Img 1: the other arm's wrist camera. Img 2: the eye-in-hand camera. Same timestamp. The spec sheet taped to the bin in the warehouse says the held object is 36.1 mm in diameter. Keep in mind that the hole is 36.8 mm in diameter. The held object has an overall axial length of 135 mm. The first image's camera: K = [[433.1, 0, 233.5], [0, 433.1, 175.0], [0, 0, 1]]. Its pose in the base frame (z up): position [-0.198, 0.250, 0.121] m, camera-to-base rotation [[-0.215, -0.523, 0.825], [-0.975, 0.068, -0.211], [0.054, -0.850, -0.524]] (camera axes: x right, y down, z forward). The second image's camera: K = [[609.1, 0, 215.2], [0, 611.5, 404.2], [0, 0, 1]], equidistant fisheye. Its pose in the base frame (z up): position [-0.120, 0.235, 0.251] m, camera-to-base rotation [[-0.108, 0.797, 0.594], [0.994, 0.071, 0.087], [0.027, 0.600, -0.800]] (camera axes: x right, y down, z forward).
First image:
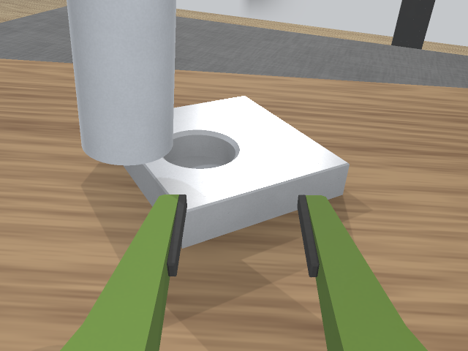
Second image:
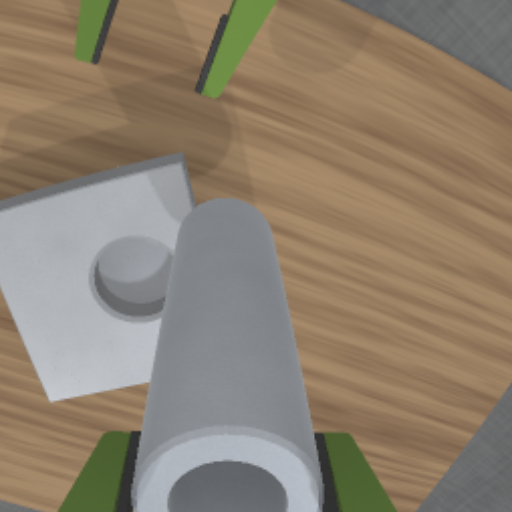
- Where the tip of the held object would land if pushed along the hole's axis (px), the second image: (223, 226)
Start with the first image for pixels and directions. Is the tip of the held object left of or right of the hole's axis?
Left
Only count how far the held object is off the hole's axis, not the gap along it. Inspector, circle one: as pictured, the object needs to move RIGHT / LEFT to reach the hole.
Right
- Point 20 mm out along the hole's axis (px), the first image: (199, 110)
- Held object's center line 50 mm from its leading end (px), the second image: (225, 301)
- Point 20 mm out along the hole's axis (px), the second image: (132, 302)
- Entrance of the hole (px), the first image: (198, 147)
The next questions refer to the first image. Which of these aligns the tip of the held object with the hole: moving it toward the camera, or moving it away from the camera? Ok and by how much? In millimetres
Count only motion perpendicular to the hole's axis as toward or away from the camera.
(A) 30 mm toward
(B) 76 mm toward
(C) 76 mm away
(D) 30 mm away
D
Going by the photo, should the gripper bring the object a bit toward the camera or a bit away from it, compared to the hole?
A bit away from the camera, 30 mm.
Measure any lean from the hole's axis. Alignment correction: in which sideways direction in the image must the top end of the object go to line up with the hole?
Left
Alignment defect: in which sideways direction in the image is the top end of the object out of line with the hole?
Right
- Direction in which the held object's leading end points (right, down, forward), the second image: [0.01, -0.58, 0.81]
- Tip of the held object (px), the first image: (128, 142)
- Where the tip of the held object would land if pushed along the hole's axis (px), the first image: (131, 181)
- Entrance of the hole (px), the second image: (136, 280)
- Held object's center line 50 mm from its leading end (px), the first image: (123, 14)
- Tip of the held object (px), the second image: (225, 243)
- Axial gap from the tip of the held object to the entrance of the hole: 19 mm
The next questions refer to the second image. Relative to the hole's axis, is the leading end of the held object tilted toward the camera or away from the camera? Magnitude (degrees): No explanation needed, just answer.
Away, 1°
